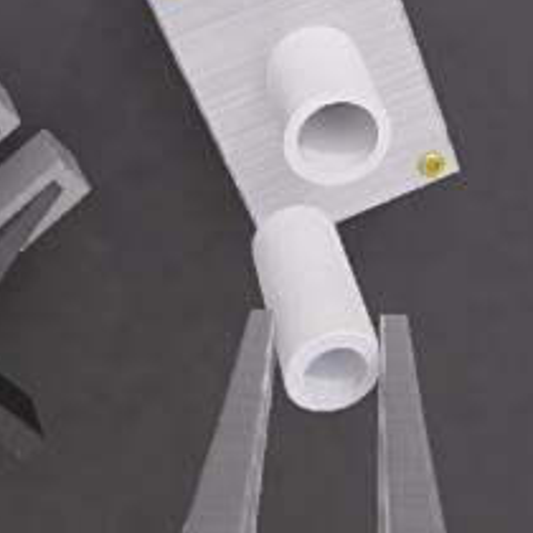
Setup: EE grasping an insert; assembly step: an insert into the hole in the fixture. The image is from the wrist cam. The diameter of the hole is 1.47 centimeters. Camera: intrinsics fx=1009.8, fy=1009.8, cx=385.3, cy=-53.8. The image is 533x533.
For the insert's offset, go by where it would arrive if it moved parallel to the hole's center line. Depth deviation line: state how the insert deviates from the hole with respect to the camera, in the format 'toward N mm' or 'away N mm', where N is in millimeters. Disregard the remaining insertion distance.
away 5.5 mm

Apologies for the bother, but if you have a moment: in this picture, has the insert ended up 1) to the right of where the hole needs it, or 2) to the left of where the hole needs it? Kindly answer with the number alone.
2

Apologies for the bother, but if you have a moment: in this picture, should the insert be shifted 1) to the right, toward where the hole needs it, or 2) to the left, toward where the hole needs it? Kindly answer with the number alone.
1

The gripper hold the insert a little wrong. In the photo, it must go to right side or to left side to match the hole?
Right side

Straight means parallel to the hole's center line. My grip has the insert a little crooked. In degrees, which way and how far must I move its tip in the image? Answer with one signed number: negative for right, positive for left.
-3°

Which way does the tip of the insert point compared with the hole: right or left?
Left
